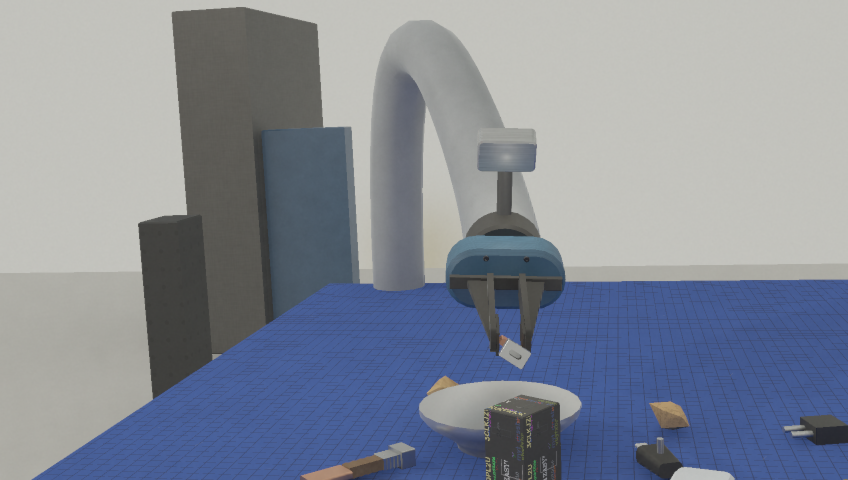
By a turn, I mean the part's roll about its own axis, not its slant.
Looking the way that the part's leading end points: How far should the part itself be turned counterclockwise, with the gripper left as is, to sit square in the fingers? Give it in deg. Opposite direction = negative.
-30.8

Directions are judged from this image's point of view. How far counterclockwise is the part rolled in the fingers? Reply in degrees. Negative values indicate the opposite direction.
-30.8

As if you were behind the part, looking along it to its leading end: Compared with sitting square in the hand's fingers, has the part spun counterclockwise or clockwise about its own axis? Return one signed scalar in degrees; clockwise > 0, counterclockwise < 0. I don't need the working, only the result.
-30.8

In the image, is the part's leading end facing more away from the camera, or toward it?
toward

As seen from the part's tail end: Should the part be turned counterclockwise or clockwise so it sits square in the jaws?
clockwise
